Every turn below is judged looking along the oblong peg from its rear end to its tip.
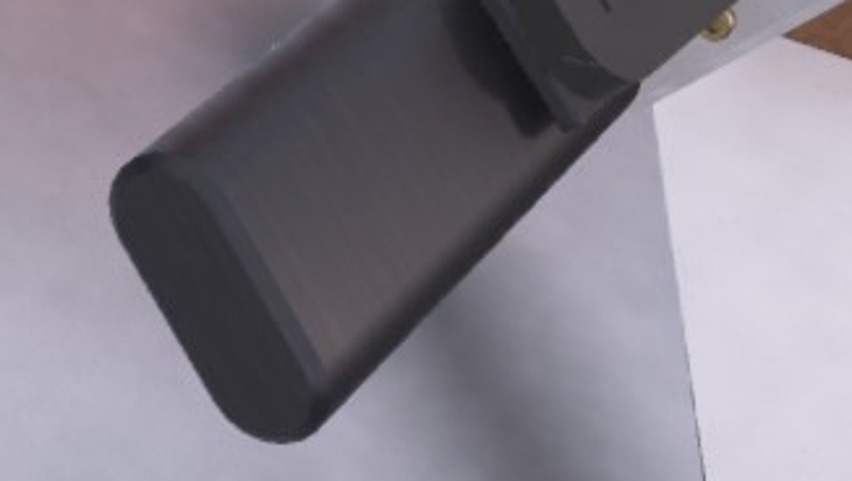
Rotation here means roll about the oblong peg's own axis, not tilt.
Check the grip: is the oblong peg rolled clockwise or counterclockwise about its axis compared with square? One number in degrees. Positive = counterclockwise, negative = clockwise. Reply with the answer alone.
+5
